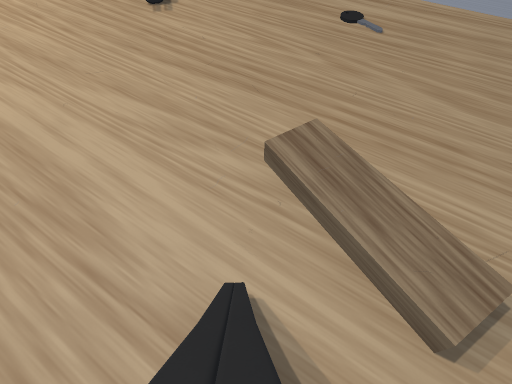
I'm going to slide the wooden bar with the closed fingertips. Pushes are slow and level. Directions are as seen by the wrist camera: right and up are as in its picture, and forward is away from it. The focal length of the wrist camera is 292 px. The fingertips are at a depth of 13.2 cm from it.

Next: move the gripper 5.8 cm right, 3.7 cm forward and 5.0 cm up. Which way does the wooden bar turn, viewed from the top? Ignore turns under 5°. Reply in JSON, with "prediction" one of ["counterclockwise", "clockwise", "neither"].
{"prediction": "clockwise"}
